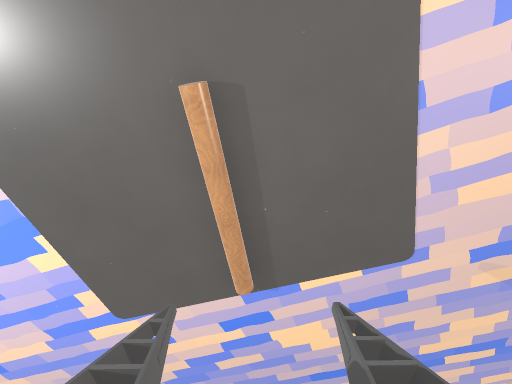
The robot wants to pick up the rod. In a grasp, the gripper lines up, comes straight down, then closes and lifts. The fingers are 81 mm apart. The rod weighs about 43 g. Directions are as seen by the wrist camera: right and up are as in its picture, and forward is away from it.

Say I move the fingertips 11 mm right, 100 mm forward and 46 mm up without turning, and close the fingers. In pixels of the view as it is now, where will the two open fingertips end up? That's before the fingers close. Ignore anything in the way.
(222, 207) and (310, 206)

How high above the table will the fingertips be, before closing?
11 mm

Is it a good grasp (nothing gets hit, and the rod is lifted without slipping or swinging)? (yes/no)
no

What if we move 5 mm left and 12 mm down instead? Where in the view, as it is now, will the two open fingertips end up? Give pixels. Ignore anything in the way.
(165, 330) and (321, 328)

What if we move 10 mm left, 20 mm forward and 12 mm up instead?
(169, 272) and (304, 270)

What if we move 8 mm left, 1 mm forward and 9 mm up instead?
(161, 288) and (316, 287)

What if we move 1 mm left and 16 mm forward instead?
(183, 294) and (322, 293)

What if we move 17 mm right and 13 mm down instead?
(209, 332) and (365, 330)

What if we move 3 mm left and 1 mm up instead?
(170, 305) and (326, 303)

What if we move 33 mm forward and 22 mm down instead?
(192, 317) and (316, 315)

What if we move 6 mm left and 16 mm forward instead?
(175, 294) and (313, 293)
